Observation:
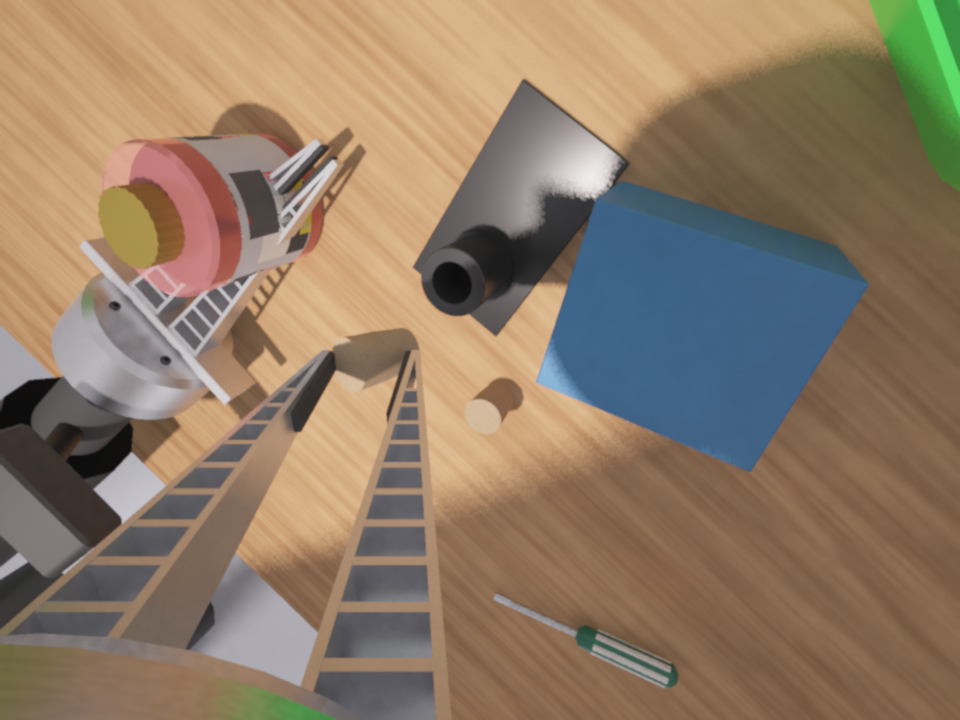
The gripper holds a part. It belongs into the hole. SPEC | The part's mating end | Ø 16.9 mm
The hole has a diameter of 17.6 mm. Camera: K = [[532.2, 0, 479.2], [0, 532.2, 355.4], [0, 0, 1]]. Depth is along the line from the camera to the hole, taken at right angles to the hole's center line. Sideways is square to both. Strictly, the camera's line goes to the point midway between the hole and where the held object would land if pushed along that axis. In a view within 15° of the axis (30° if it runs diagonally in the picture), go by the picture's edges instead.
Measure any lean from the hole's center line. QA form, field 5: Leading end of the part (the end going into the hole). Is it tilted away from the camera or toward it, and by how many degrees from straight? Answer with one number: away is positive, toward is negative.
-13°

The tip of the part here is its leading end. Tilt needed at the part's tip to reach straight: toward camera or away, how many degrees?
Away, 13°

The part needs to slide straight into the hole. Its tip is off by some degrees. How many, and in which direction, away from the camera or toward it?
13 degrees, toward the camera.

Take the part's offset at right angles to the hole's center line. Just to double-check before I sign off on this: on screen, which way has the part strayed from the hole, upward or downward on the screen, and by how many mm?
Downward, 10.5 mm

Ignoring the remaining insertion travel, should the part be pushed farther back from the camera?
No.

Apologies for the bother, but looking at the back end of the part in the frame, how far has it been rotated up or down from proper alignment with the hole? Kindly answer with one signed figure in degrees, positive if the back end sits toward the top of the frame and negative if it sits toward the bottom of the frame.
+15°

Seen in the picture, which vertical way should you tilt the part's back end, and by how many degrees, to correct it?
Down, 15°

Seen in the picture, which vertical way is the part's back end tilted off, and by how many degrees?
Up, 15°
